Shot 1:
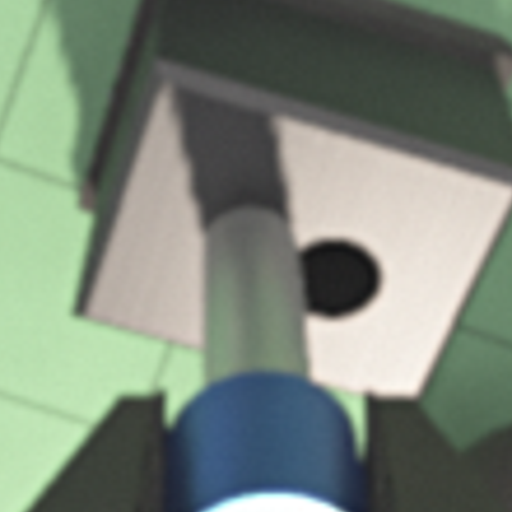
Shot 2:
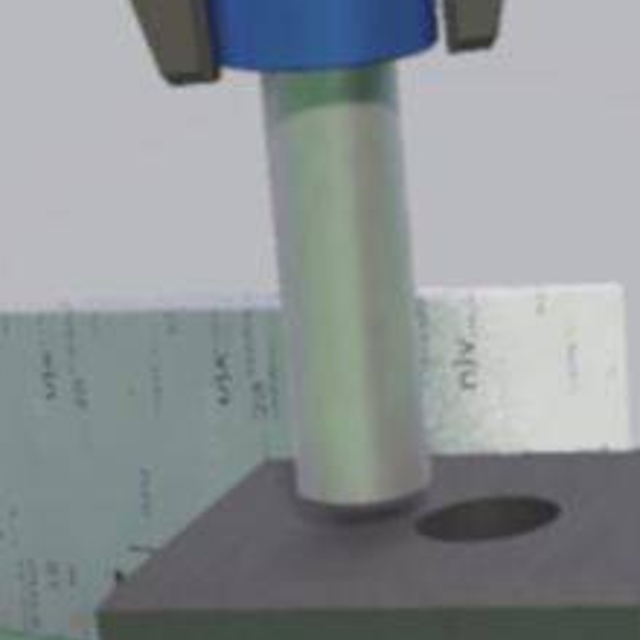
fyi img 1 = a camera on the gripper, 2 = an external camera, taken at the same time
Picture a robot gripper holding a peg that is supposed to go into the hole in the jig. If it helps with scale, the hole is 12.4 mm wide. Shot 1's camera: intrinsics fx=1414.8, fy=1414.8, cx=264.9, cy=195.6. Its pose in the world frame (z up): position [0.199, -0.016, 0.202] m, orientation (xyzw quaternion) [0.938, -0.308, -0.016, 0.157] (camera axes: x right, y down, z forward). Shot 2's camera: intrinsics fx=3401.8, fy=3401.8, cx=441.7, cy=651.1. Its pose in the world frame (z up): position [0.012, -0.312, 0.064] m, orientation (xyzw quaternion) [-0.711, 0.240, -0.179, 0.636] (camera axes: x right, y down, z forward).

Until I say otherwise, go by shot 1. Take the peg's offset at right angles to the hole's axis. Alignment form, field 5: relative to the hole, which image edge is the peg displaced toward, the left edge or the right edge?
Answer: Left edge

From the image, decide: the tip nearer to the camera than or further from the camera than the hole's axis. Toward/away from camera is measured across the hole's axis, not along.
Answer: Nearer

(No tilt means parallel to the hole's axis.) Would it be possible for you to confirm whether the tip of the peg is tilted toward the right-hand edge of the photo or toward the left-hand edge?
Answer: It is tilted toward the left-hand edge.

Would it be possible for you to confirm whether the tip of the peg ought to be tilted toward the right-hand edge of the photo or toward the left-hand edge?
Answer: It ought to be tilted toward the right-hand edge.

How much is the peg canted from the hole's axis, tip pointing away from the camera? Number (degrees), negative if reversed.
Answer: 1

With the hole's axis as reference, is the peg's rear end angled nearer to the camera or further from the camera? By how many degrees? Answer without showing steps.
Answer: 1° nearer
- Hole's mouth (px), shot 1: [333, 279]
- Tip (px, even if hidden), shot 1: [249, 245]
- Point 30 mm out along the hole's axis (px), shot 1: [343, 436]
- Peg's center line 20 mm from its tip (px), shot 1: [255, 340]
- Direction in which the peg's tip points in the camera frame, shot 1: [-0.04, -0.48, 0.87]
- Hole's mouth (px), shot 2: [487, 518]
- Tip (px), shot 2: [365, 494]
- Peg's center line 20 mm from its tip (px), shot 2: [345, 266]
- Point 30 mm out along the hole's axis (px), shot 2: [444, 169]
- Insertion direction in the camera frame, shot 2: [0.12, 0.94, 0.33]
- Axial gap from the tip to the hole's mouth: 1.6 mm
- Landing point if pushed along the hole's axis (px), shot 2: [367, 512]
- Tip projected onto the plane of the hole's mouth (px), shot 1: [250, 238]

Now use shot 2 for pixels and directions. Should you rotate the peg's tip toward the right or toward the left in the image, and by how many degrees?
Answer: Toward the right, 3°
